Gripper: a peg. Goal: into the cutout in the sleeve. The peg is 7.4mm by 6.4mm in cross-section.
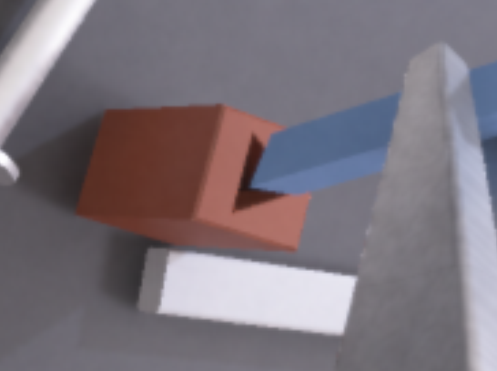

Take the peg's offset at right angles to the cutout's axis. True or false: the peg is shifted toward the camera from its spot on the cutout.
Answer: True
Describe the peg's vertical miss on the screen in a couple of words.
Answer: Too far up
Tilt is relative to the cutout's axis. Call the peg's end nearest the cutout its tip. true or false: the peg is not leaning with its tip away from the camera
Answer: true
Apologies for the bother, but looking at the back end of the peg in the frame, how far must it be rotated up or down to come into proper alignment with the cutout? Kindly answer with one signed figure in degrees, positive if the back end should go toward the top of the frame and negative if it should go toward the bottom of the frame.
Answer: -13°
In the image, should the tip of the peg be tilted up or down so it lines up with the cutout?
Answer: up
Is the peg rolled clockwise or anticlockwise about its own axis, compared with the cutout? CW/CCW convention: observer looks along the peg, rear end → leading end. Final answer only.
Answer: clockwise
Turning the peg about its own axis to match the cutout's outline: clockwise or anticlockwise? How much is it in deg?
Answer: anticlockwise, 21°
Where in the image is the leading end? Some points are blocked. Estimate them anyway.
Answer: (270, 172)
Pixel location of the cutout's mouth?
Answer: (261, 179)
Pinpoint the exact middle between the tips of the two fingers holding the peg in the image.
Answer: (473, 91)
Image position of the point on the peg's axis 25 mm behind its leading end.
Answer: (451, 117)
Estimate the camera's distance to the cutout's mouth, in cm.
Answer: 19.7 cm
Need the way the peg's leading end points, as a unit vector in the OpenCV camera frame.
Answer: [-0.80, 0.31, 0.51]
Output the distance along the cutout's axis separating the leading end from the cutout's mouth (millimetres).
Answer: 8 mm
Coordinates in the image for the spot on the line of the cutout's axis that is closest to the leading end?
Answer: (300, 179)
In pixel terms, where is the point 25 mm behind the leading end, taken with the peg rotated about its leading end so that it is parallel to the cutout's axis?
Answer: (418, 173)
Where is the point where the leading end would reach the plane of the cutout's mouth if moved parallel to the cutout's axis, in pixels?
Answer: (232, 172)
